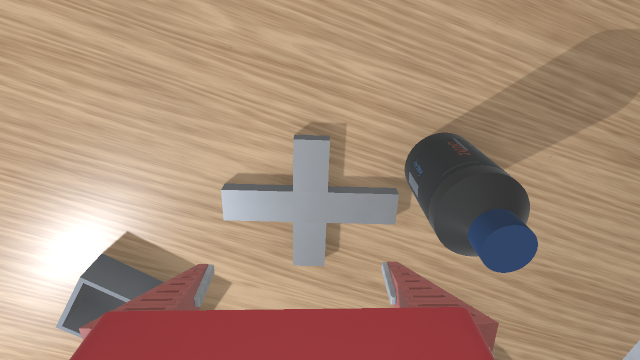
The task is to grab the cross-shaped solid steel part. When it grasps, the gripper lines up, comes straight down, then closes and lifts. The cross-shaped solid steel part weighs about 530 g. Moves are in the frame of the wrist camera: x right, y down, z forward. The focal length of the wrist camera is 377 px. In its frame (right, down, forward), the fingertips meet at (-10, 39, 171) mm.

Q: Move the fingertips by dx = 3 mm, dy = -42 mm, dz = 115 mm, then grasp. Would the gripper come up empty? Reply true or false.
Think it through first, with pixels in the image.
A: Open fingertips: (261, 176) and (361, 175)
Their height above the table: 6 mm
Way in: clear.
The fingers overlap it by 6 mm from their tips.
Width at the pads: 26 mm
Once gripped, the pads press on it head-on.
Weight: about 530 g
Center of mass: (310, 204), 24 mm horizontally from the middle of where it's gripped
The pads can hold that.
Answer: false

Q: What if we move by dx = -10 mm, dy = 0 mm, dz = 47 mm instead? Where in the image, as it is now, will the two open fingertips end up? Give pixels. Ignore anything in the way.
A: (220, 248) and (351, 247)

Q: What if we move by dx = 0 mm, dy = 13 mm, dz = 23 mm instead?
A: (227, 283) and (374, 281)
